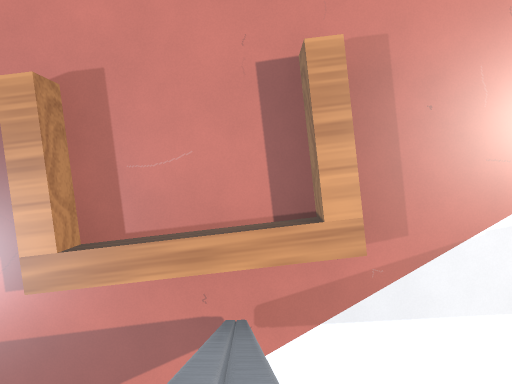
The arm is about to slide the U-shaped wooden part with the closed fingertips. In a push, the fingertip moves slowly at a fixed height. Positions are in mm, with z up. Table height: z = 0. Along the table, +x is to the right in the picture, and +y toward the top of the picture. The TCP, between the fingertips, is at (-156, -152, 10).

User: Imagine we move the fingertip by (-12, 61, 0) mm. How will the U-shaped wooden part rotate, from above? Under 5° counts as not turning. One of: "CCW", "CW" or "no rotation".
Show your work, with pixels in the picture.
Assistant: The push goes from (236, 330) to (207, 195).
In the picture, it goes mostly up.
The center of mass is at (190, 199).
The push's line passes right of the center of mass.
Pushing up, right of the center of mass, turns it counterclockwise.
Answer: CCW
